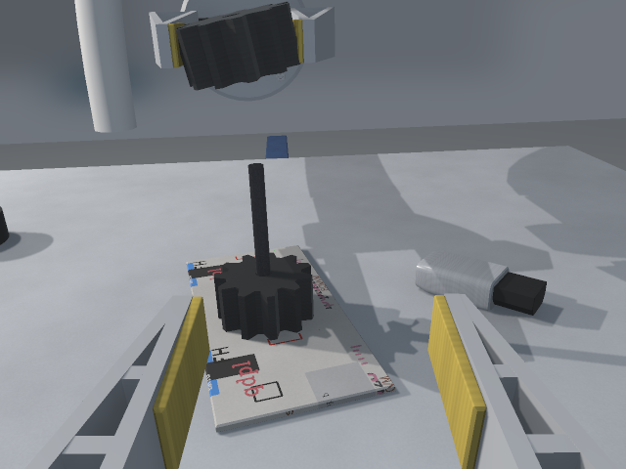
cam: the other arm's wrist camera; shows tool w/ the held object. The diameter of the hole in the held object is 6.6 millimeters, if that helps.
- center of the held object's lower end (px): [246, 73]
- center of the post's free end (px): [255, 165]
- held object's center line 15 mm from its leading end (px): [234, 29]
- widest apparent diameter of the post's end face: 16 px
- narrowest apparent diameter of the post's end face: 4 px
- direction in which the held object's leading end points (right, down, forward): [0.20, 0.87, 0.45]
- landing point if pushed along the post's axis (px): [253, 165]
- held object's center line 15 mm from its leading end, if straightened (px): [242, 28]

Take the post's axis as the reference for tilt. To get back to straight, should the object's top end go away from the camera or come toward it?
Away

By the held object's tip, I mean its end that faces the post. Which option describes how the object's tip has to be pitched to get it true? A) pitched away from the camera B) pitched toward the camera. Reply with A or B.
B

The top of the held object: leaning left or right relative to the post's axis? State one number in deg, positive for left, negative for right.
10

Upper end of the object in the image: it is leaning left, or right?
left
